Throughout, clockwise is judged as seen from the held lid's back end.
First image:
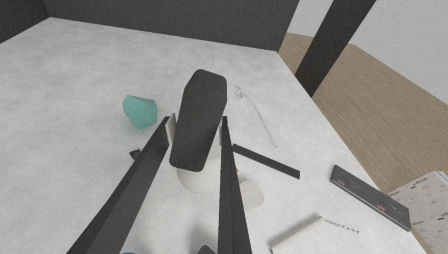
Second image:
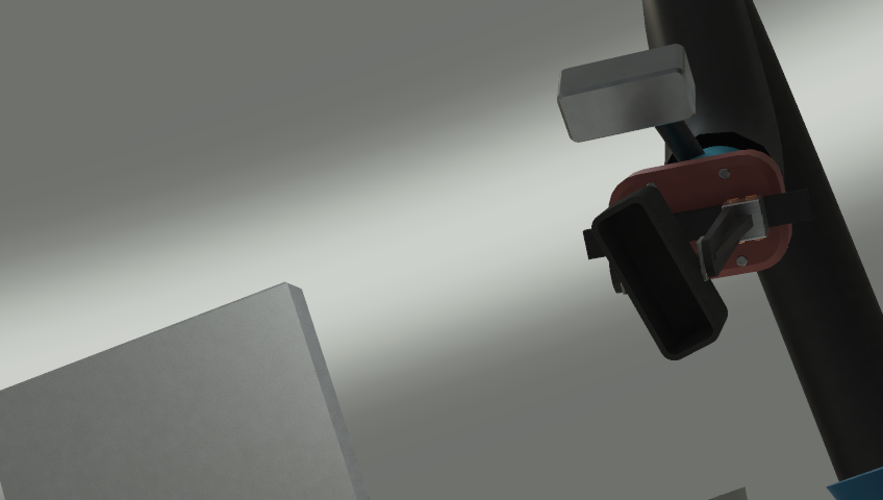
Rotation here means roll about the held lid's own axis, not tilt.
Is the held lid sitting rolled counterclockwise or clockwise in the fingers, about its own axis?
clockwise

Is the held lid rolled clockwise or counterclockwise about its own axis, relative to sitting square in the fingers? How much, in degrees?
18 degrees clockwise
